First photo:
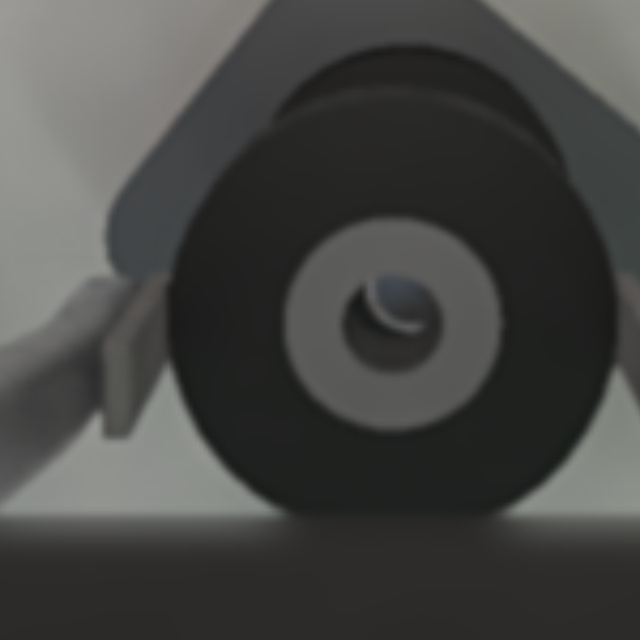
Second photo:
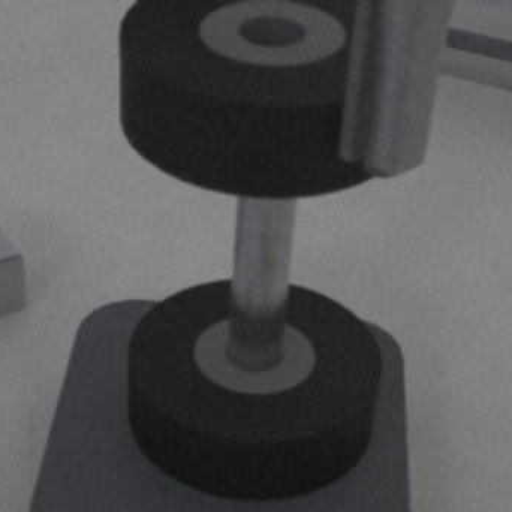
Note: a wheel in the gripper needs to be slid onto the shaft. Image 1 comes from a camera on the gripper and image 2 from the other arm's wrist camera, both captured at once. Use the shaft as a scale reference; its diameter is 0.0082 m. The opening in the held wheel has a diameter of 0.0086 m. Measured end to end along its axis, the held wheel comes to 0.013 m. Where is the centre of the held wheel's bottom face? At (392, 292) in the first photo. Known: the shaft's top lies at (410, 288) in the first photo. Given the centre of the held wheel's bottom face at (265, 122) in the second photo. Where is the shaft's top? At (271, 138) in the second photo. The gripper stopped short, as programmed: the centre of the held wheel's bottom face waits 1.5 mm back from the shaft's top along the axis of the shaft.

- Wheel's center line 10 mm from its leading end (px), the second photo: (270, 52)
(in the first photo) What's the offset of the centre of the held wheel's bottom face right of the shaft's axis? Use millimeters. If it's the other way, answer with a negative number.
-1.6
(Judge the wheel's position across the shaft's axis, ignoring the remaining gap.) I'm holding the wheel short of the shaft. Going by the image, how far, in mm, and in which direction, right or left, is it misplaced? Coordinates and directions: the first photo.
1.6 mm, left
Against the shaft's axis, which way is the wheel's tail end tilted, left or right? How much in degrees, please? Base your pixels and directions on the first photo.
0°
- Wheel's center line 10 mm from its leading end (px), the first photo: (392, 317)
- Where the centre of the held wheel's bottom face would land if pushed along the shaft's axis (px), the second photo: (264, 132)
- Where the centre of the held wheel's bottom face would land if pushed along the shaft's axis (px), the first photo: (392, 288)
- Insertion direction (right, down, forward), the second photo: [0.00, 0.76, 0.65]
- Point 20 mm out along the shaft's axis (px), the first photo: (413, 341)
